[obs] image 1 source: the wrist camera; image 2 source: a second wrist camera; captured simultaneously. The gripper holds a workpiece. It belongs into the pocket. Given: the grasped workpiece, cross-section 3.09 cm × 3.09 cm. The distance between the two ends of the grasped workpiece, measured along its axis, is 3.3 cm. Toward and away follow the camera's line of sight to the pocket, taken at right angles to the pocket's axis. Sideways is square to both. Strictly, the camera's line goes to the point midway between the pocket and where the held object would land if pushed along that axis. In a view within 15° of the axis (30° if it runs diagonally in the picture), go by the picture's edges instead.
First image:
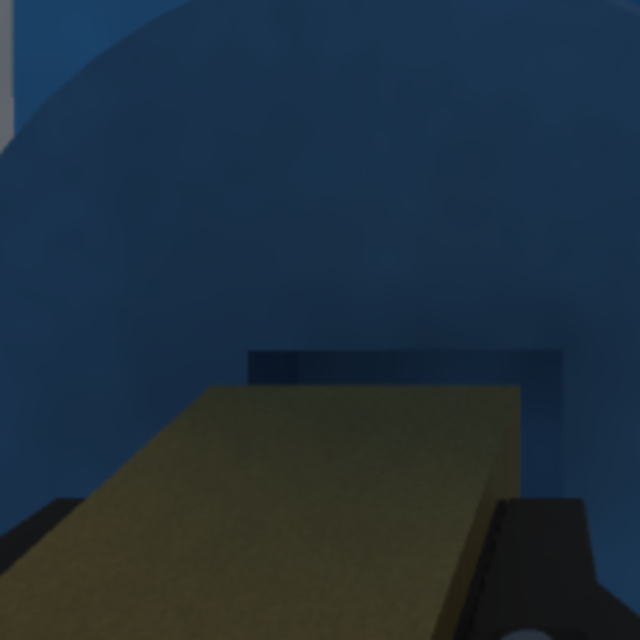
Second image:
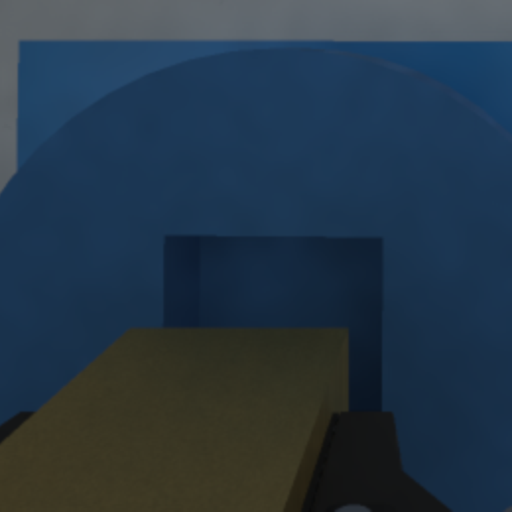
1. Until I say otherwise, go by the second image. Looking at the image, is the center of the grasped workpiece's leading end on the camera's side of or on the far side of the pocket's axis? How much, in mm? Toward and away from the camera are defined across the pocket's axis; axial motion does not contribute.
4.8 mm to the far side
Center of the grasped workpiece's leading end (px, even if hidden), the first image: [369, 533]
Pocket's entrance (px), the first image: [406, 504]
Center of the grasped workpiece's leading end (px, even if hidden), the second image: [241, 432]
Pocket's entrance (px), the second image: [272, 347]
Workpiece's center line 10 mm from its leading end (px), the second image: [211, 490]
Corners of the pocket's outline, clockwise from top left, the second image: [164, 235], [382, 237], [381, 461], [161, 457]
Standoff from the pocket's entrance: 12.0 mm
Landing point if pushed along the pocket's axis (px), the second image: [271, 382]
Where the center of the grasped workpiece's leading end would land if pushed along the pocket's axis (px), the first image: [407, 456]
